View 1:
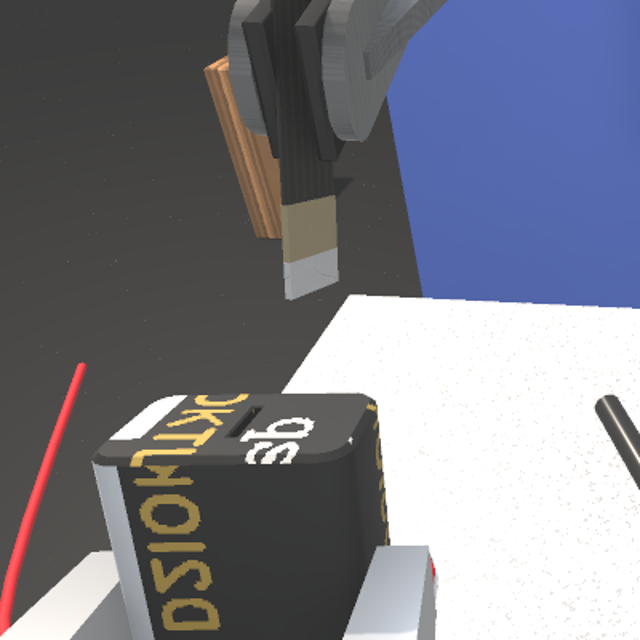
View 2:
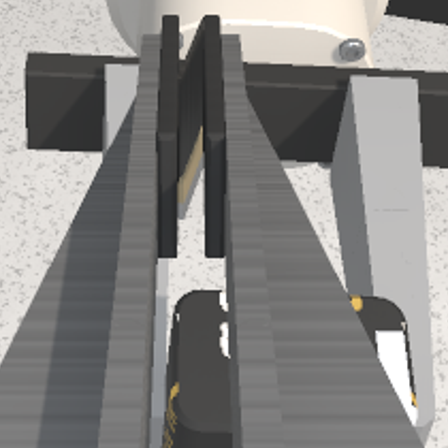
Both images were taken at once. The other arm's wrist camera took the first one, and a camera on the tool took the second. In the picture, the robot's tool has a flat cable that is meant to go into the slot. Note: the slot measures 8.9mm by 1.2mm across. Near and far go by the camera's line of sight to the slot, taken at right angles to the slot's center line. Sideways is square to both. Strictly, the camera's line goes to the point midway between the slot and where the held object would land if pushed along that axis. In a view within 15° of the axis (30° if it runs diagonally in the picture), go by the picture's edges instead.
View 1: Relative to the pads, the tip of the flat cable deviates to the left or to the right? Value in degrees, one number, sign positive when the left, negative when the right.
0

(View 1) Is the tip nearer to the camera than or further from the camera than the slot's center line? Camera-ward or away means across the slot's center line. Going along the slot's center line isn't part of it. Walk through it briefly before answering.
View 1: tip at (313, 289), slot at (245, 420)
View 2: tip at (191, 191), slot at (292, 361)
Let g be the gap along the axis, d the offset away from view 1's camera, and s the offset to the right in view 1
s ≈ 9.6 mm
In view 1 it looks 12.9 mm out along the axis: 0.91 g + 0.41 d - 0.02 s = 12.9
In view 2 it looks 15.2 mm out along the axis: 0.43 g - 0.68 d - 0.59 s = 15.2
Solving: g = 22.0 mm, d = -16.8 mm
Answer: nearer

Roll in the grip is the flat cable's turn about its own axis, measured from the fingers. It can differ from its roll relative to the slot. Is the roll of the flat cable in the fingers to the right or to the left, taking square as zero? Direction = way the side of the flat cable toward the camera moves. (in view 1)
left

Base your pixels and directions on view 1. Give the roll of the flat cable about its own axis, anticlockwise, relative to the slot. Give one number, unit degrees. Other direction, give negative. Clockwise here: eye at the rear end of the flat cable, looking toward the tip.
-18

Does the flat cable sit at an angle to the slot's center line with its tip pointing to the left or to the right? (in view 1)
left

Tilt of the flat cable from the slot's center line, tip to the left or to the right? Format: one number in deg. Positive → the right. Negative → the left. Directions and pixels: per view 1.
-4

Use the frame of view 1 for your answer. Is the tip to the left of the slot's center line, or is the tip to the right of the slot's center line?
right

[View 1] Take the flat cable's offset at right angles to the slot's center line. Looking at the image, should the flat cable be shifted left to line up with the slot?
Yes
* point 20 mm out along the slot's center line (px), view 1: (223, 278)
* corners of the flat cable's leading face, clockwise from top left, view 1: (285, 298), (332, 280), (338, 281), (291, 299)
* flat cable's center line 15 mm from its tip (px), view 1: (307, 152)
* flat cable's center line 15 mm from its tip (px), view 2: (191, 125)
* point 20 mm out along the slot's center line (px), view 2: (313, 290)
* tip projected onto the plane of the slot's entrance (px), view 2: (181, 273)
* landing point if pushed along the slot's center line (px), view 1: (333, 464)

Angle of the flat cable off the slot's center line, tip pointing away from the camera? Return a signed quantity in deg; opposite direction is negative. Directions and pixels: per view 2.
2
